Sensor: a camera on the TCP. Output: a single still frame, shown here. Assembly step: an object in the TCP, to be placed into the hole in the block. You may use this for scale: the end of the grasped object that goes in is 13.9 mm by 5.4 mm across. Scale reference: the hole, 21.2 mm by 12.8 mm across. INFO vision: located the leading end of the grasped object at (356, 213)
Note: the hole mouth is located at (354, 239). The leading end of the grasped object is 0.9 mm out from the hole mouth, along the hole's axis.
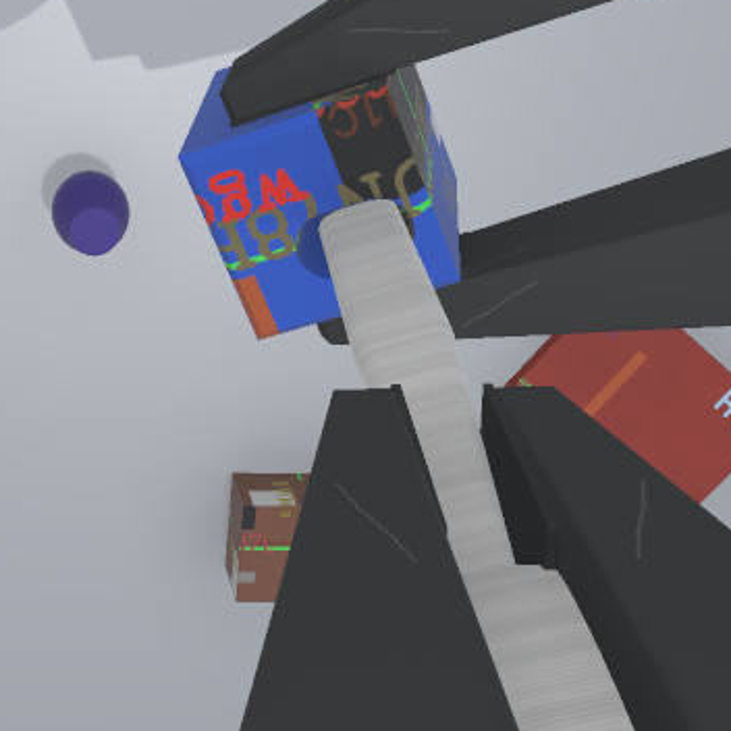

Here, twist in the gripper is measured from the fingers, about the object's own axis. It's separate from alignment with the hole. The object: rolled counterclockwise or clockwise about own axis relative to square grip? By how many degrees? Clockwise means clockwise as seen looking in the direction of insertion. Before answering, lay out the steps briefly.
Across its leading end, its midline runs from (333, 220) to (379, 206)
Square in the fingers, that would run from (332, 214) to (379, 213)
So it's rolled about 17° counterclockwise
=> counterclockwise, 17°
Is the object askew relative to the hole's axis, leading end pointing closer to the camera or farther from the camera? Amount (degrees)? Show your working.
Leading end at (356, 213)
50 mm back along its center line: (398, 333)
If it were straight, that would be at (338, 356)
The difference has a component of 27.6 px closer to the camera
At about 6.28 px/mm, that's 27.6 / 6.28 = 4.4 mm
Its back end leans asin(4.4 / 50) = 5° that way, so its leading end points farther from the camera
=> farther, 5°
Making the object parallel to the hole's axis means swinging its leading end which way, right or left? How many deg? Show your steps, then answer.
Leading end at (356, 213)
50 mm back along its center line: (398, 333)
If it were straight, that would be at (338, 356)
The difference has a component of 57.0 px right
At about 7.25 px/mm, that's 57.0 / 7.25 = 7.9 mm
Its back end leans asin(7.9 / 50) = 9° that way, so its leading end points left
=> right, 9°
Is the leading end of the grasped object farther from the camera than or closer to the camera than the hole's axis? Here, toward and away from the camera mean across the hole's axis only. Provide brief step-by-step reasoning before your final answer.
Leading end at (356, 213), hole at (354, 239)
Gap along the axis ≈ 0.9 mm
Pushed straight in, it lands at (356, 211)
Its miss has a component of 27.7 px closer to the camera
Scale that way ≈ 5.25 px/mm
Offset = 27.7 / 5.25 = 5.3 mm
=> closer
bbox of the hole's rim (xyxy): [295, 198, 414, 278]
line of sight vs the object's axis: 21°
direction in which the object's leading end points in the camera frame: [0.01, -0.34, 0.94]
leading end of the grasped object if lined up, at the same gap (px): (354, 241)
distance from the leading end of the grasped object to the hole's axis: 5.3 mm
